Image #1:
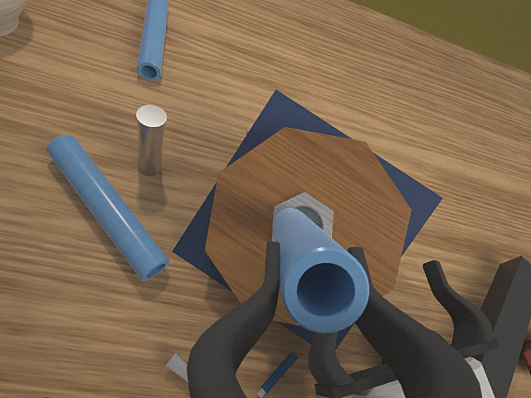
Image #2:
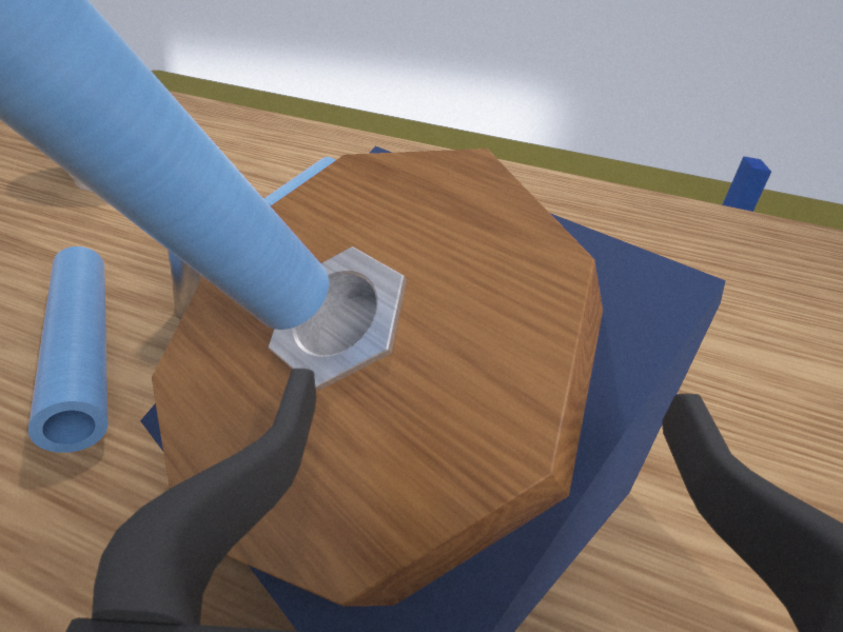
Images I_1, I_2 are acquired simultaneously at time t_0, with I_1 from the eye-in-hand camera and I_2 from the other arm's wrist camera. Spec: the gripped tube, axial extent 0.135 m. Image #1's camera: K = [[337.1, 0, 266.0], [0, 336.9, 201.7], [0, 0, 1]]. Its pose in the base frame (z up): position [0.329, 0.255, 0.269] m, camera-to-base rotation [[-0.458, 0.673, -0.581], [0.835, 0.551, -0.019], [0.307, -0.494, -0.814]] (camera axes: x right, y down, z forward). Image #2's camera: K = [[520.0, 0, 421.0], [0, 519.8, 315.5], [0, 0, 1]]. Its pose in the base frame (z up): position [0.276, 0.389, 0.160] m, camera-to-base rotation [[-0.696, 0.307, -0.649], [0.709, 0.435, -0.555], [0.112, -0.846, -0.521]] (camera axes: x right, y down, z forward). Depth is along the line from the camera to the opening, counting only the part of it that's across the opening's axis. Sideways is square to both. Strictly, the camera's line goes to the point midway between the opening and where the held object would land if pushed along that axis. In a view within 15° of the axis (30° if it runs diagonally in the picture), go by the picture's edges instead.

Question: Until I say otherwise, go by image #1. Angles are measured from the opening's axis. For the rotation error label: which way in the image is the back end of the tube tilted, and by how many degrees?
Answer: Right, 3°
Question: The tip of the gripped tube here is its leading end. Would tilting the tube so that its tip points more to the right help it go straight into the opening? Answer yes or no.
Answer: yes
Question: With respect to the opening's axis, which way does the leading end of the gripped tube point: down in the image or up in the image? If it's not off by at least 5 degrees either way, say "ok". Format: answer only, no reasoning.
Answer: ok
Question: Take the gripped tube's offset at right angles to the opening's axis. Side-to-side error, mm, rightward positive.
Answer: -9 mm
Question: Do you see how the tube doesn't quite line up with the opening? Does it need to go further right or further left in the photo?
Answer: It needs to go further right.
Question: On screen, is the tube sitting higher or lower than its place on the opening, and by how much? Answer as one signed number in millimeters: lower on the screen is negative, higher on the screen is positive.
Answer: +2 mm
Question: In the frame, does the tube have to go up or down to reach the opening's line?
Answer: It has to go down in the frame.
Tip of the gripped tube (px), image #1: (290, 225)
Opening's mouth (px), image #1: (302, 226)
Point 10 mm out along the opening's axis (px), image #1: (303, 228)
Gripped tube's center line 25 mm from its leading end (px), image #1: (293, 231)
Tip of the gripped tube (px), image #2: (291, 292)
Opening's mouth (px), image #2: (333, 312)
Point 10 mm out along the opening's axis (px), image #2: (316, 296)
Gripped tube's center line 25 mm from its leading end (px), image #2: (241, 245)
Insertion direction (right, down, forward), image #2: [0.36, 0.45, 0.82]
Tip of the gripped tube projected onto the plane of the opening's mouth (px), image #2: (311, 309)
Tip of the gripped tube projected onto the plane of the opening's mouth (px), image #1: (290, 223)
